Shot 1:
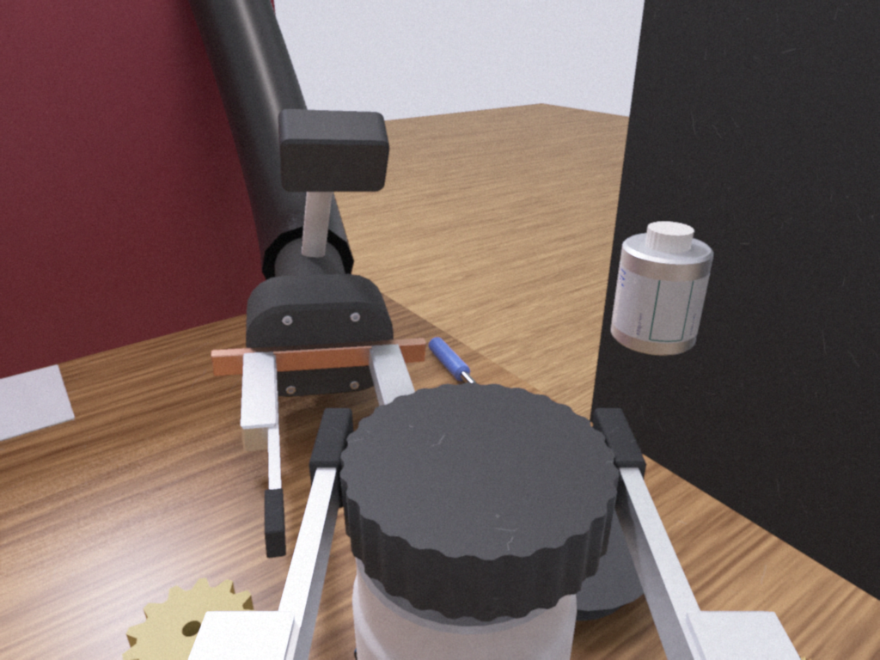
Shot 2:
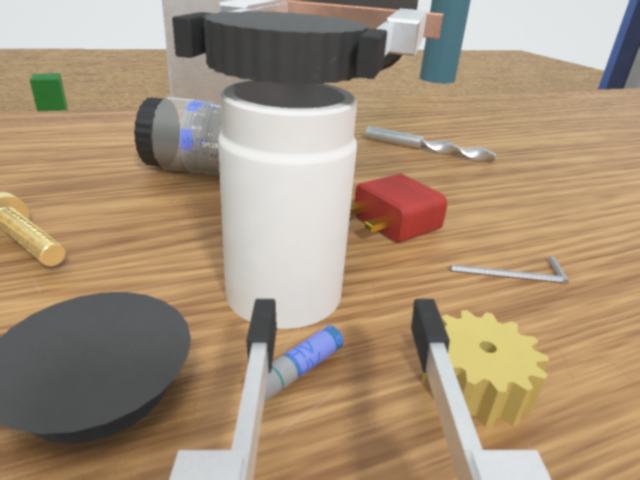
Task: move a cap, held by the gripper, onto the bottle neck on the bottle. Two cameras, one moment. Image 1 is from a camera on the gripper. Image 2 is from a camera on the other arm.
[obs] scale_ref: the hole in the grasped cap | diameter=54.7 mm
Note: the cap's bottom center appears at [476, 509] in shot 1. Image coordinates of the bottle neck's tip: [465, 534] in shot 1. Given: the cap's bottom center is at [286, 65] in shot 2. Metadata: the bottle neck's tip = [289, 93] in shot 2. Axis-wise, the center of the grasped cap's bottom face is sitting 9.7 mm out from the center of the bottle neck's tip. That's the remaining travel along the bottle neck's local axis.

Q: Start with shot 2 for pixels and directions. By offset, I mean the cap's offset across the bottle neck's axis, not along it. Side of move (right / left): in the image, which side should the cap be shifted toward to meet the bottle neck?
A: Right
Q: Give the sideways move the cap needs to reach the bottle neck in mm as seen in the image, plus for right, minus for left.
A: +1.6 mm
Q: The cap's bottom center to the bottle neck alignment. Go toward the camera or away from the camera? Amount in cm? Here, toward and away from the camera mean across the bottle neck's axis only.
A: toward, 0.26 cm
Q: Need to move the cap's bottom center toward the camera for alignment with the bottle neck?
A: yes
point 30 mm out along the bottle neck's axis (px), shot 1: [467, 433]
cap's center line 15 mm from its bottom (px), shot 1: [477, 457]
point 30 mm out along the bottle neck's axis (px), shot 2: [292, 8]
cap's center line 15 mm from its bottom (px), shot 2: [287, 23]
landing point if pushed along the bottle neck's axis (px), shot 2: [285, 91]
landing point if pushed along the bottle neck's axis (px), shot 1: [475, 540]
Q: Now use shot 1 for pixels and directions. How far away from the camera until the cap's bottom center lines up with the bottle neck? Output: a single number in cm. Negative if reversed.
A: 0.19
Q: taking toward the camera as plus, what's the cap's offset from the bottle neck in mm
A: +1.9 mm
